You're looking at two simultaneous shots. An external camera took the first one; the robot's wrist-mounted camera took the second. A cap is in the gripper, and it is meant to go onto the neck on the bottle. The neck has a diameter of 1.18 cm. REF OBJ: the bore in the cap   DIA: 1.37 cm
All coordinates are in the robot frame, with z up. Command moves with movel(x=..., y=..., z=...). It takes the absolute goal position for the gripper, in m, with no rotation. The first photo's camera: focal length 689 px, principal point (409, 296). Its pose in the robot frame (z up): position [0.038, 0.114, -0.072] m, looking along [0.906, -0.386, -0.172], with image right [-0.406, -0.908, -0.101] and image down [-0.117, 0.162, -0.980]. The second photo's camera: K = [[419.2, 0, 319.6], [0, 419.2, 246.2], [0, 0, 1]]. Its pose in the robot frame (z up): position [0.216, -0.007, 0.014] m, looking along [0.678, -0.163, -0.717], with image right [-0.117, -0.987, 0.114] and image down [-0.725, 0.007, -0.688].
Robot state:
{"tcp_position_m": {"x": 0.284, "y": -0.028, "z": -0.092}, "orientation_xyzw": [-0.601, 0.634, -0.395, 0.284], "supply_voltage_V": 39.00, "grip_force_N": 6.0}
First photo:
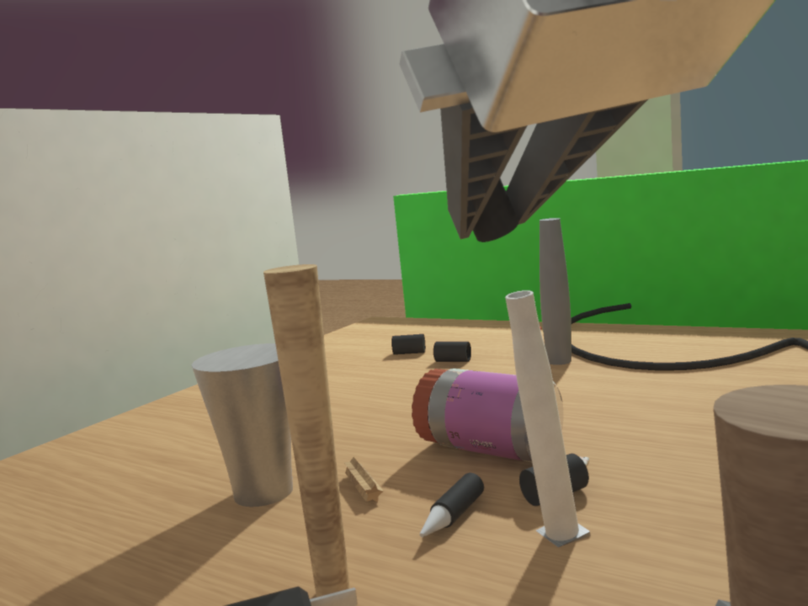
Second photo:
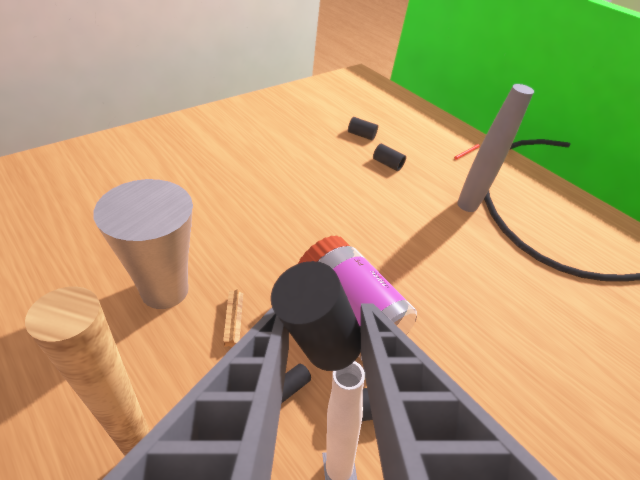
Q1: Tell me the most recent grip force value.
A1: 6.0 N

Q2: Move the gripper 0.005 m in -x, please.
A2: movel(x=0.279, y=-0.028, z=-0.092)
